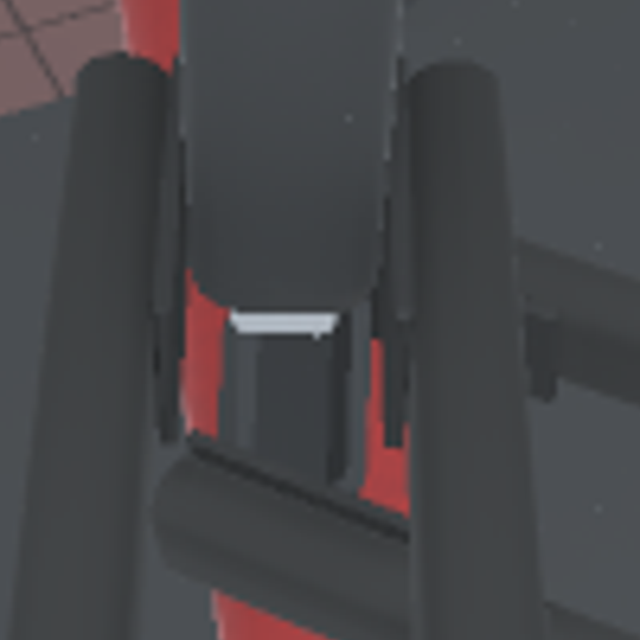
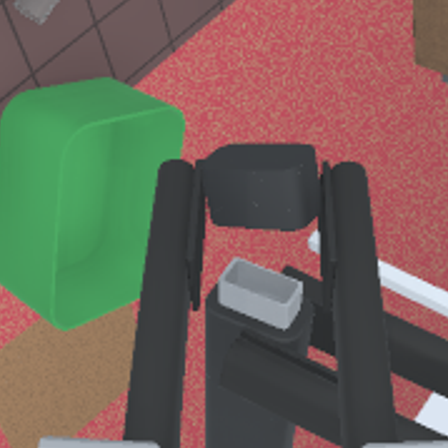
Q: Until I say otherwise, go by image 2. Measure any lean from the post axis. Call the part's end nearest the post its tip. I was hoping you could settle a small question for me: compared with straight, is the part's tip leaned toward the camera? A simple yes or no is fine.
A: Yes
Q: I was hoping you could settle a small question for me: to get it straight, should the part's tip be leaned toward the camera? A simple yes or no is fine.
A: No
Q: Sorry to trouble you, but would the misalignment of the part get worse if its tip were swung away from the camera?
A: No
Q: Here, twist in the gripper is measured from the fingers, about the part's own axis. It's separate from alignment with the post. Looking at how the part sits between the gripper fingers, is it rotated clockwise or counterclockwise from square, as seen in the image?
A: Clockwise
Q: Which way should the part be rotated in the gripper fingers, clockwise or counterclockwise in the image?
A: Counterclockwise
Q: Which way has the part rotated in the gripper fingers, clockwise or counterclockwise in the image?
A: Clockwise
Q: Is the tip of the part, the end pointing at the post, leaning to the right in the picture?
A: Yes
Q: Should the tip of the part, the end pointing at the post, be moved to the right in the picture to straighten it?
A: No
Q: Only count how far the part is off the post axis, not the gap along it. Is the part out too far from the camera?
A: No
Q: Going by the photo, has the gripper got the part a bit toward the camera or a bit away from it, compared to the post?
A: A bit toward the camera, 2.4 mm.
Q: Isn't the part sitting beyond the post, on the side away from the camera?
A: No
